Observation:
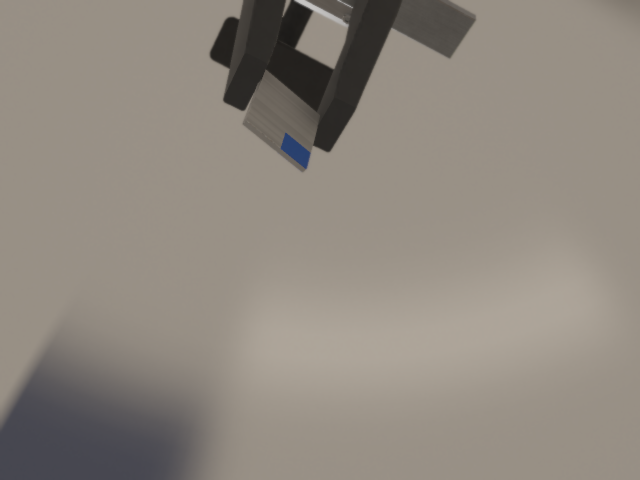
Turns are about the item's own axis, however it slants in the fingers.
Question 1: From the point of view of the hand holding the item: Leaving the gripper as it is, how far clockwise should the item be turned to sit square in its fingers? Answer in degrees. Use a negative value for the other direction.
+16
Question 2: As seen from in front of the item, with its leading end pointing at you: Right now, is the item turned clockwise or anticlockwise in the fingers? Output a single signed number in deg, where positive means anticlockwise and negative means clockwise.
-16
